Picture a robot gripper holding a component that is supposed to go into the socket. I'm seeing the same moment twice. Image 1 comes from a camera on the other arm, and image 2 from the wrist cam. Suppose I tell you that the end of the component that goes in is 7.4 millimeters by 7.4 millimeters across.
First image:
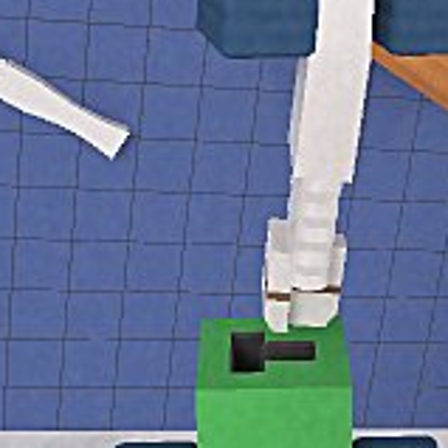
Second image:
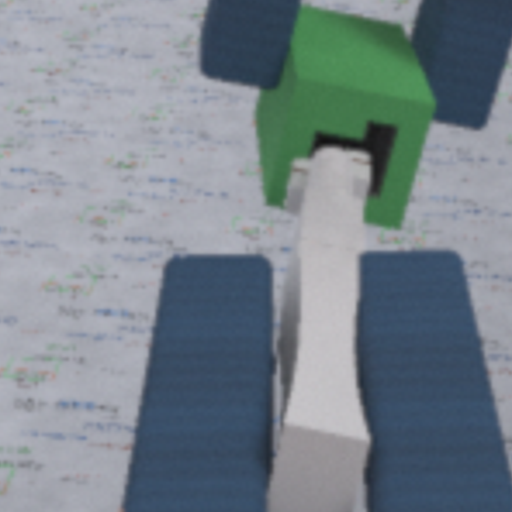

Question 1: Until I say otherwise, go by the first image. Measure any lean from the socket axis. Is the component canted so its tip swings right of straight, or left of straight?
Left

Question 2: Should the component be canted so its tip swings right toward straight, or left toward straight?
Right

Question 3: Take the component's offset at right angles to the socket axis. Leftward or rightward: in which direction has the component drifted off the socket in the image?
Rightward

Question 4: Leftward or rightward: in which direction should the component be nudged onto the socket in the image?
Leftward

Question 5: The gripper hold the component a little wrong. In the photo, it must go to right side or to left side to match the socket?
Left side

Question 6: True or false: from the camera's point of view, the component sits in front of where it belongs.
False

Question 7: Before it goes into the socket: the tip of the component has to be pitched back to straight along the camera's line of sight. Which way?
Toward the lens
